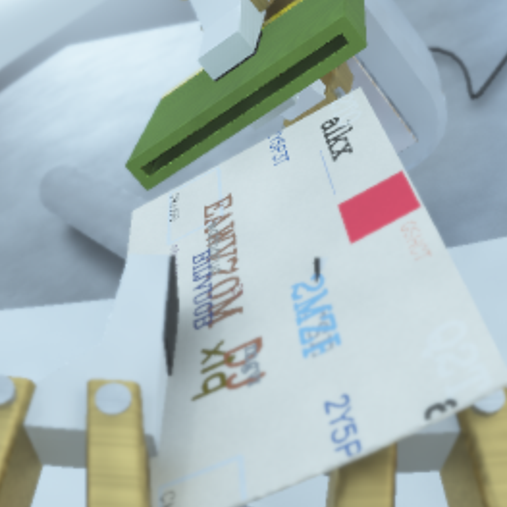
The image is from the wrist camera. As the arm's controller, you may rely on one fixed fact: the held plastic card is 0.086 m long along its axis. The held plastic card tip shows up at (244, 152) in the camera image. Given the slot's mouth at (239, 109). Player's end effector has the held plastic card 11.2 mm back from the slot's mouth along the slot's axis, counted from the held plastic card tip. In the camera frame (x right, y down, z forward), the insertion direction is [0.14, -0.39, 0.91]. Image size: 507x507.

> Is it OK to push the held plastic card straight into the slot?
No. Swing the held plastic card's rear end 10 deg to the left and 5 deg away from the viewer, pivoting on its leading end. Roll it 8 deg anticlockwise, as seen from its rear end. Shift the held plastic card 4 mm to the left and 4 mm toward the viewer. Then guide it straight in.
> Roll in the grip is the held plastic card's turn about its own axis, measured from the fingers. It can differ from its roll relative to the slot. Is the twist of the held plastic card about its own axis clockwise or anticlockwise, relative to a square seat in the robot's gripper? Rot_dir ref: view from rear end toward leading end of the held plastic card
anticlockwise
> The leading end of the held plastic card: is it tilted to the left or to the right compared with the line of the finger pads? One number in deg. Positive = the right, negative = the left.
-4
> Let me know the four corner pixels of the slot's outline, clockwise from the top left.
(140, 168), (341, 33), (349, 43), (148, 177)
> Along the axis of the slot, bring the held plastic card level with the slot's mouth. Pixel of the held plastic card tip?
(251, 128)
